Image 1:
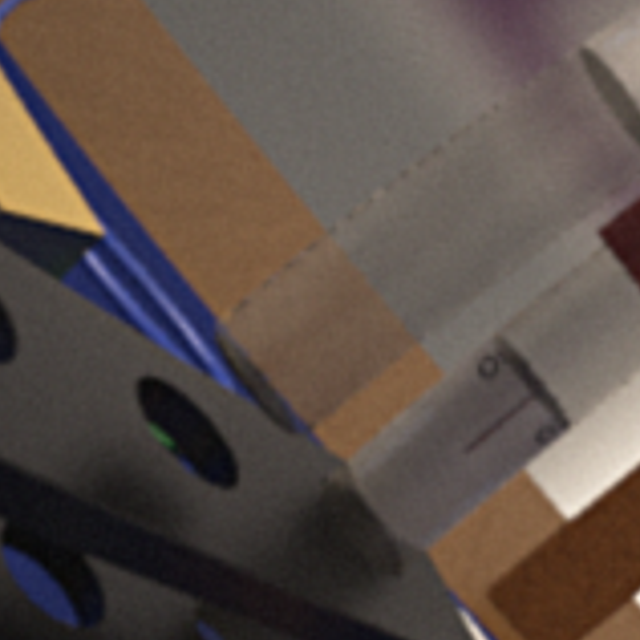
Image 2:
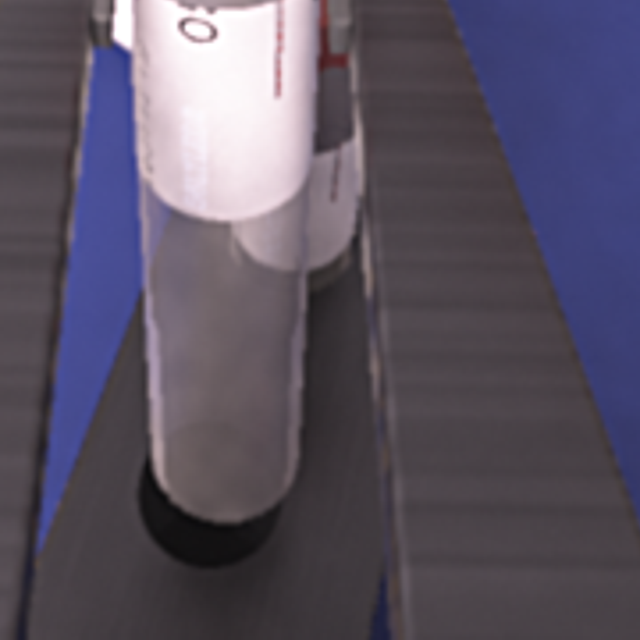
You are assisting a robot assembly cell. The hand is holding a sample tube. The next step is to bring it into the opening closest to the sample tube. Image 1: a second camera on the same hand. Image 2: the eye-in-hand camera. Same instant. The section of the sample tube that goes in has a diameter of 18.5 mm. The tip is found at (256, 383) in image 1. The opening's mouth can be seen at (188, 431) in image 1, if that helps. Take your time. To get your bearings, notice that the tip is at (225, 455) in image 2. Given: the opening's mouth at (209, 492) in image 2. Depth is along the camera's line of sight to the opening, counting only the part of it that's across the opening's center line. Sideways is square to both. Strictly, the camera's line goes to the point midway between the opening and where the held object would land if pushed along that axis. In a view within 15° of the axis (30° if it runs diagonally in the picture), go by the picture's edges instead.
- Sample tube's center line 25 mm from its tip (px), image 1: (409, 258)
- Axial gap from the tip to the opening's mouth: 12 mm
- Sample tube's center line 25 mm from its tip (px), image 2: (225, 336)
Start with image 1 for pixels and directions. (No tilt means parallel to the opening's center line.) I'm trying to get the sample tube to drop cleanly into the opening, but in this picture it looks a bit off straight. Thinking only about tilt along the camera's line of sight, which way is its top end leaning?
Away from the camera
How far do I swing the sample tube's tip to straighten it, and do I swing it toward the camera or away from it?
7°, away from the camera
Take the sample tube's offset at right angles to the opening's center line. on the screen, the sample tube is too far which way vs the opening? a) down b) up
a
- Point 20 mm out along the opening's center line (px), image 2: (210, 423)
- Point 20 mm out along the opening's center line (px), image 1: (296, 328)
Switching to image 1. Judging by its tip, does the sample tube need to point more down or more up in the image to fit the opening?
down
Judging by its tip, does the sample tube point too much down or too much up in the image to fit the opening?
up
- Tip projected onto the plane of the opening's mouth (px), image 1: (194, 443)
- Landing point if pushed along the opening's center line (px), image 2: (224, 493)
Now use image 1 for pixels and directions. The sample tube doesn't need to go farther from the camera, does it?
Yes, it does.
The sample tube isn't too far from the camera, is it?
No, it isn't.
